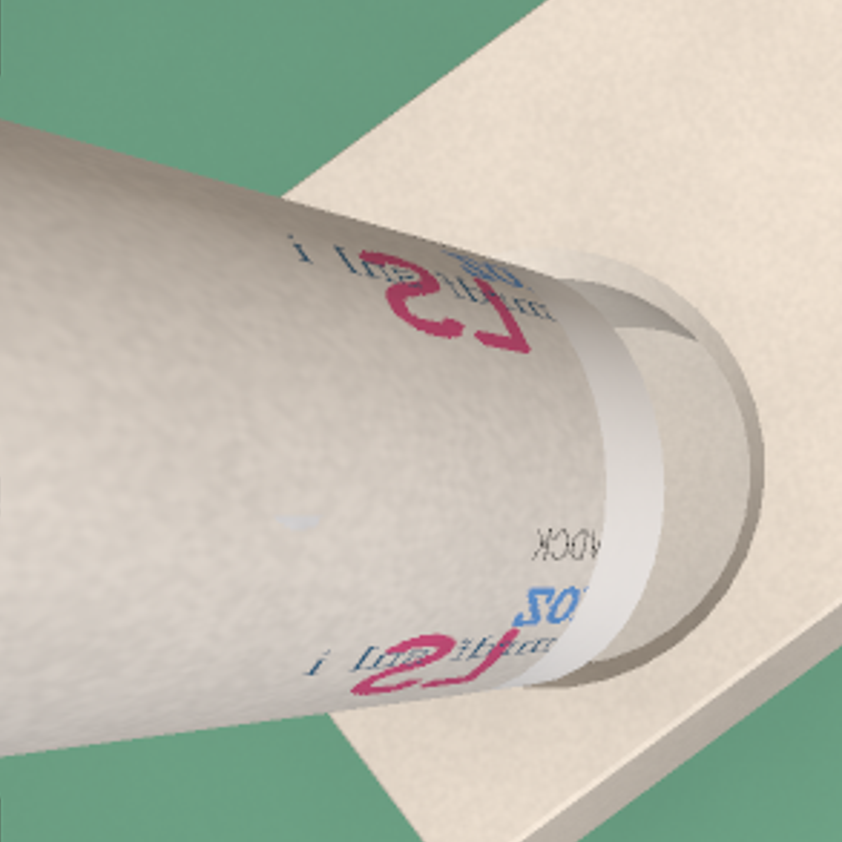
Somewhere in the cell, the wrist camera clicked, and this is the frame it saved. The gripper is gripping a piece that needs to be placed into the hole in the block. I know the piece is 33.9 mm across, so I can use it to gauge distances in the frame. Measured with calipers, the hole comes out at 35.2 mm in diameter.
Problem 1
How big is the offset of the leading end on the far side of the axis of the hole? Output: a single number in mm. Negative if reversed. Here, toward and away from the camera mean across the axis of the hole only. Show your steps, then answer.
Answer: Leading end at (521, 481), hole at (544, 468)
Gap along the axis ≈ 5.5 mm
Pushed straight in, it lands at (556, 491)
Its miss has a component of 19.1 px toward the camera
Scale that way ≈ 11.29 px/mm
Offset = 19.1 / 11.29 = 1.7 mm
So: -1.7
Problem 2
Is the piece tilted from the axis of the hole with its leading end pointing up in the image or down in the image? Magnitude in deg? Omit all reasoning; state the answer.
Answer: up, 11°
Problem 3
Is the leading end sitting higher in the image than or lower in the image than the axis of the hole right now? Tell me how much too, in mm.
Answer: lower, 1.6 mm
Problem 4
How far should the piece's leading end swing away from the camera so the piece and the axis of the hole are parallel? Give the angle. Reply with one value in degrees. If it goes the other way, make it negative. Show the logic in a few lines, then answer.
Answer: Leading end at (521, 481)
30 mm back along its center line: (68, 449)
If it were straight, that would be at (219, 390)
The difference has a component of 158.4 px away from the camera
At about 17.64 px/mm, that's 158.4 / 17.64 = 9.0 mm
Its rear end leans asin(9.0 / 30) = 17° that way, so its leading end points toward the camera
So: +17
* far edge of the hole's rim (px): (355, 408)
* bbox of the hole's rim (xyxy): [346, 270, 741, 665]
